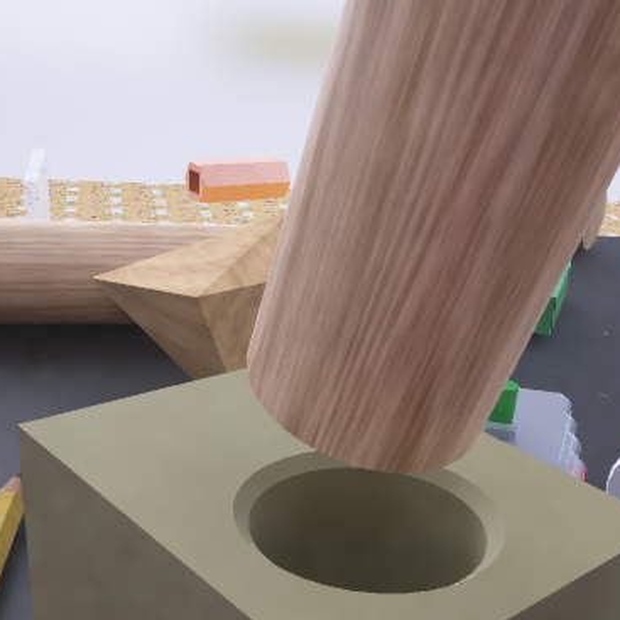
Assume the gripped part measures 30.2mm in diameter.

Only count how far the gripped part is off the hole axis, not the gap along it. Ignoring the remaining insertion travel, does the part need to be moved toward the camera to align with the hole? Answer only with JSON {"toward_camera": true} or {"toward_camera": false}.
{"toward_camera": true}
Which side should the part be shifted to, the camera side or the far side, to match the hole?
The camera side, 1.3 mm.
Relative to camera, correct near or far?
Near
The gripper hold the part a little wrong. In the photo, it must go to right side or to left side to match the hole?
Right side
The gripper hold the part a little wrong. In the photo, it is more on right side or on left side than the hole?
Left side
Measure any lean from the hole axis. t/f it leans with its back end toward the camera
true
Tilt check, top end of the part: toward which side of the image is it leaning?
Right
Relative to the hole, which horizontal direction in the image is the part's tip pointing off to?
Left
